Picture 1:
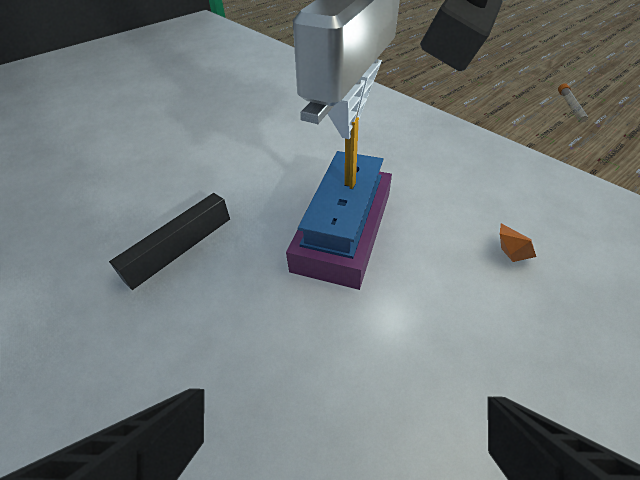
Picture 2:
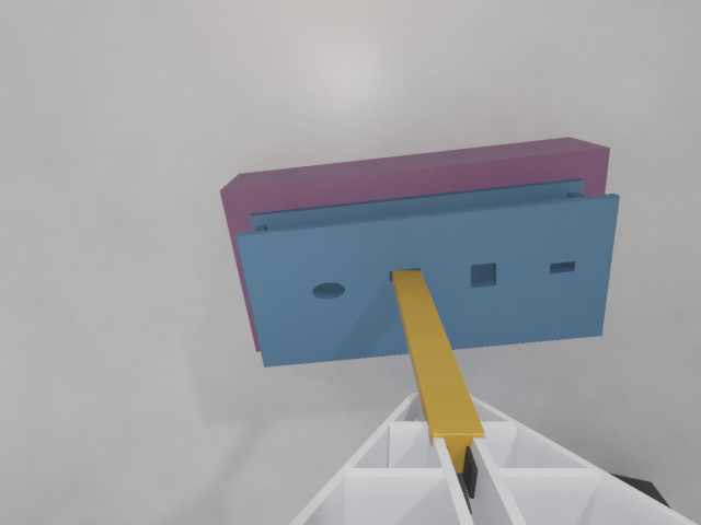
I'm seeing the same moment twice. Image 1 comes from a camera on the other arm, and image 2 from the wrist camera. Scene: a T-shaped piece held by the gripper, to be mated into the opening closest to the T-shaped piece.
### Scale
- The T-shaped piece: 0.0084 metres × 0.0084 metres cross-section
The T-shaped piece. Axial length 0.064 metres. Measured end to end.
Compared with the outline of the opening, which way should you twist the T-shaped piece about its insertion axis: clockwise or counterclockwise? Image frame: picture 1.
Twist it counterclockwise.

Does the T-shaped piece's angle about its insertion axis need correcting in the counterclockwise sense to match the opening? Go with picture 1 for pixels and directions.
Yes.
